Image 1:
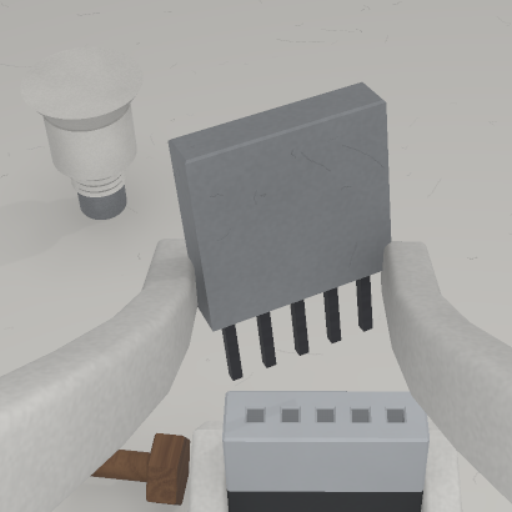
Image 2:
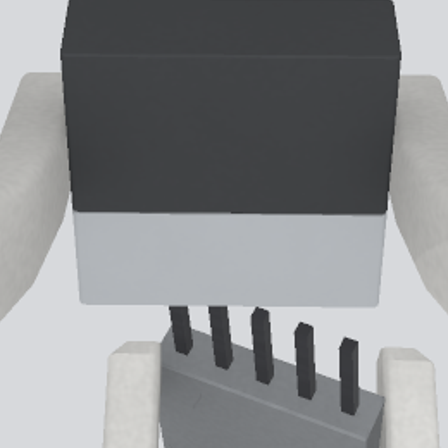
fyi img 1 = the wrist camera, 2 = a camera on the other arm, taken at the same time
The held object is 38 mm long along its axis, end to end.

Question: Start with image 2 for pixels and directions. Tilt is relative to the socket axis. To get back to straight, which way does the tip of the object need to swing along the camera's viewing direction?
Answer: Away from the camera
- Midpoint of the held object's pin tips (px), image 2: [259, 313]
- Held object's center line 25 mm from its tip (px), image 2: [271, 444]
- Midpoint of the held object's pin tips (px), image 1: [302, 351]
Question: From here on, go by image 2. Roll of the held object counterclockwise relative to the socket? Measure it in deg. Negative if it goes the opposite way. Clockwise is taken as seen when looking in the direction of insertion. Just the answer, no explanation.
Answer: 25
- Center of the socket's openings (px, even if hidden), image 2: [228, 275]
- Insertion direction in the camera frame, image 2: [-0.01, -0.81, -0.59]
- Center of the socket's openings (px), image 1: [325, 414]
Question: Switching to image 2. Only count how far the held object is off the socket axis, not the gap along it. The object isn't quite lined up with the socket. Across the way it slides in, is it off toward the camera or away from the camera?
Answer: away
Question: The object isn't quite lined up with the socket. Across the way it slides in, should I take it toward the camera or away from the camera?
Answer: toward
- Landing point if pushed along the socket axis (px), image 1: [302, 393]
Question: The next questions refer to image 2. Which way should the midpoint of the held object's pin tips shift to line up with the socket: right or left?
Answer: Left
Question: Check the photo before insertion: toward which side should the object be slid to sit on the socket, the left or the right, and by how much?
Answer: The left, 3 mm
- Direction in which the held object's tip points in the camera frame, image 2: [-0.08, -0.74, -0.66]
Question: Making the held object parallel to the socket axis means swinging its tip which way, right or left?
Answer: Right
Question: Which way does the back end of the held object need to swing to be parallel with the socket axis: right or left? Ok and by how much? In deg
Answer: Left, 4°
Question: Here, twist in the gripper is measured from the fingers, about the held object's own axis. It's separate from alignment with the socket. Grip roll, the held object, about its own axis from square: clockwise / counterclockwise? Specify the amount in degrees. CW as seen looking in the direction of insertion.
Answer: Counterclockwise, 25°
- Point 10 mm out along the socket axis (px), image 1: [326, 368]
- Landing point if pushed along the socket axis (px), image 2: [261, 249]
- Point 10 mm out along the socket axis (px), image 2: [228, 343]
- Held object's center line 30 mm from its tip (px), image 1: [283, 173]
